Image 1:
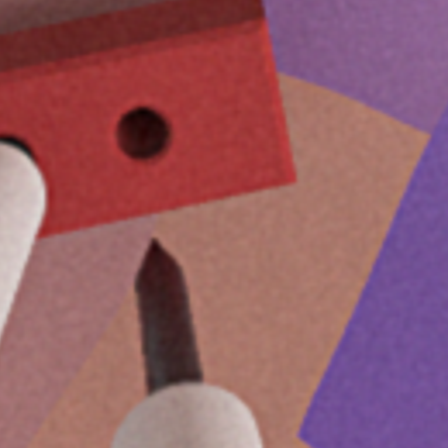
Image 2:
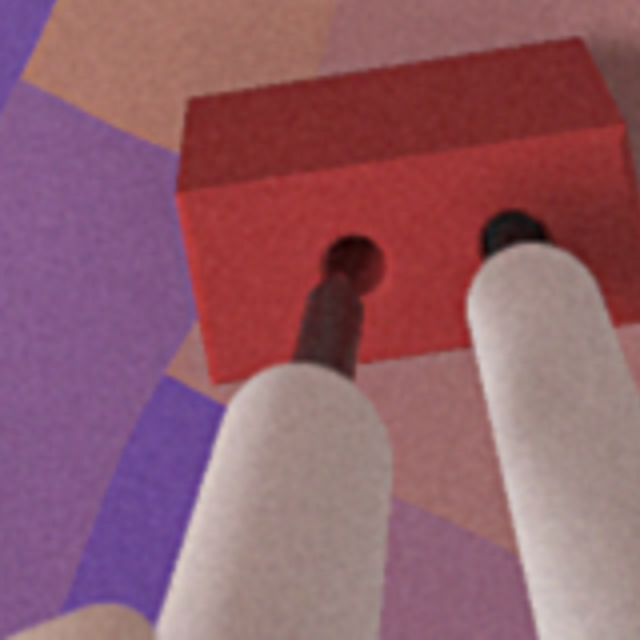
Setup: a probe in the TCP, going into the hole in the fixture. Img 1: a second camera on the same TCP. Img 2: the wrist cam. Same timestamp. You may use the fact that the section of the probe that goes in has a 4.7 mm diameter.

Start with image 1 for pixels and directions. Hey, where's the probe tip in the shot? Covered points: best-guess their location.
[154, 241]

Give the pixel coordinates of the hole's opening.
[141, 135]

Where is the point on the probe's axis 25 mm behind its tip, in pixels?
[177, 404]

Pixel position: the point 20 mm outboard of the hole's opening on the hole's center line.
[129, 201]

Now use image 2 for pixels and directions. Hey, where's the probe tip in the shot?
[341, 276]

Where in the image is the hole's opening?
[356, 268]

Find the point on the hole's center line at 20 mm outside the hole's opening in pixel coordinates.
[369, 403]

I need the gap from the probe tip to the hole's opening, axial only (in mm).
13 mm

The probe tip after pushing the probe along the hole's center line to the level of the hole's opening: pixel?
[334, 199]

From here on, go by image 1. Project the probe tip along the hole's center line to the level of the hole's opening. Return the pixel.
[159, 194]

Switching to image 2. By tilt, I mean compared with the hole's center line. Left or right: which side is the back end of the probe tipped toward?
Left

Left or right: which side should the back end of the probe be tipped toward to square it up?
Right

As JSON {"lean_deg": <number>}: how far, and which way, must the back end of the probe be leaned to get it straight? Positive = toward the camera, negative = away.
{"lean_deg": -9}

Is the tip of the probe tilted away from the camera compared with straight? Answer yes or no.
yes

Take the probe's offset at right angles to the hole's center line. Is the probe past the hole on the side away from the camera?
No

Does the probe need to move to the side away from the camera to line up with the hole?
Yes

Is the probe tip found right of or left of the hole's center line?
left
